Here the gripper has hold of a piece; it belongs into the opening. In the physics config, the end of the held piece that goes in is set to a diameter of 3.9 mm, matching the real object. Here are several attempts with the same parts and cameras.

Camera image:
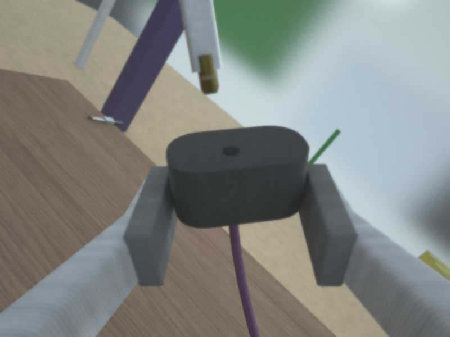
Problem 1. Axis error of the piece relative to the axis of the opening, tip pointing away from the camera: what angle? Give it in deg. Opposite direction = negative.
-14
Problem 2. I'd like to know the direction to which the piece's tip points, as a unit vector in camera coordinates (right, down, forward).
[0.15, 0.93, 0.34]

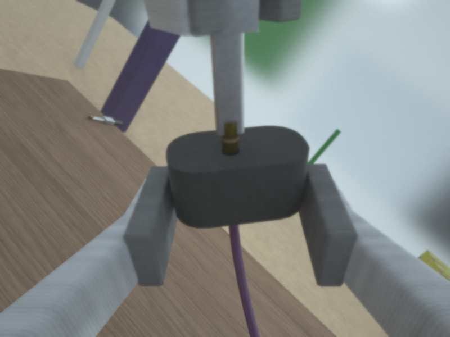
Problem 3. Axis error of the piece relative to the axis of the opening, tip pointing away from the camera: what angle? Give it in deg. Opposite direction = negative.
0
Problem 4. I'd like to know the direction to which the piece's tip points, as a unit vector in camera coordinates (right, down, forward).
[0.04, 0.83, 0.56]

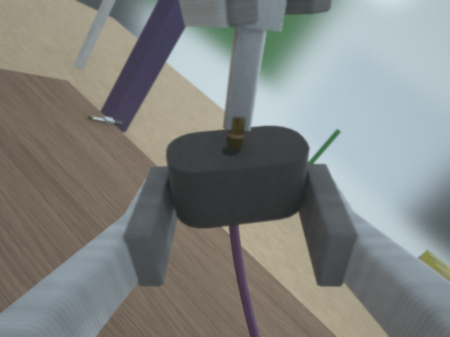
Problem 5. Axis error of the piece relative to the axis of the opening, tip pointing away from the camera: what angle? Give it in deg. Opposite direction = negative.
-6
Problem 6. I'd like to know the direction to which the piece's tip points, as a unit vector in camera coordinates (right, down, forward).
[-0.11, 0.88, 0.47]

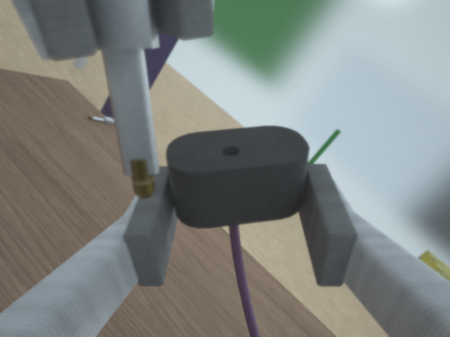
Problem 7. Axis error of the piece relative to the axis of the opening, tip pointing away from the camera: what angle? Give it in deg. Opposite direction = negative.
-11
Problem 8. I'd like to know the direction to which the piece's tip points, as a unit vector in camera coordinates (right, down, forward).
[0.03, 0.92, 0.39]

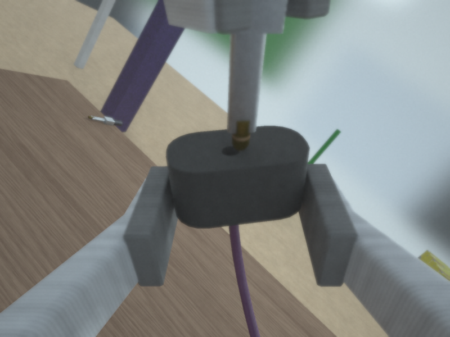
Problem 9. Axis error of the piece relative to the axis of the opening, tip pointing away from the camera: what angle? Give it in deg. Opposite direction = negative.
+6
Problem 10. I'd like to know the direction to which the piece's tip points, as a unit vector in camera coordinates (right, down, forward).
[-0.03, 0.77, 0.64]

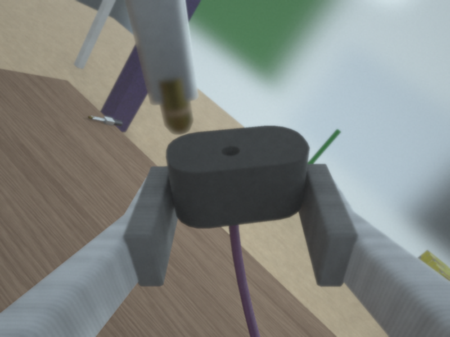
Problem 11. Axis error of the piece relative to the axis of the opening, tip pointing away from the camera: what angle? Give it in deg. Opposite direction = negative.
+4
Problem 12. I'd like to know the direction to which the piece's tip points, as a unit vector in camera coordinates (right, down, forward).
[0.08, 0.79, 0.61]

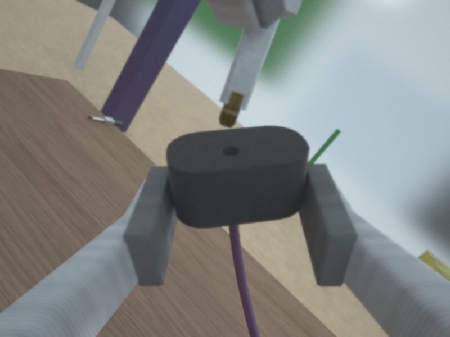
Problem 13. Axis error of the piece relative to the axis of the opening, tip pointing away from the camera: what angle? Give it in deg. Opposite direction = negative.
-17
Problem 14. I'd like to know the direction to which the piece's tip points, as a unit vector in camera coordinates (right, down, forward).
[-0.34, 0.90, 0.28]

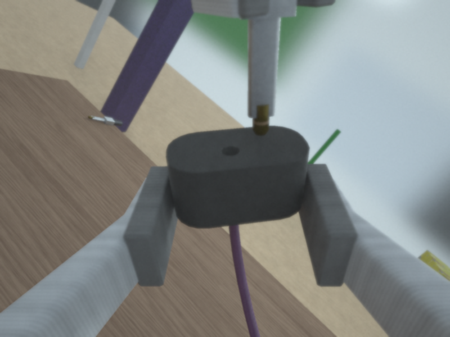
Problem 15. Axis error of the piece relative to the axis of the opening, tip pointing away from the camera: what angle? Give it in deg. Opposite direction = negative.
0
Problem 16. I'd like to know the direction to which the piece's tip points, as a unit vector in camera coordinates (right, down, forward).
[0.04, 0.83, 0.56]
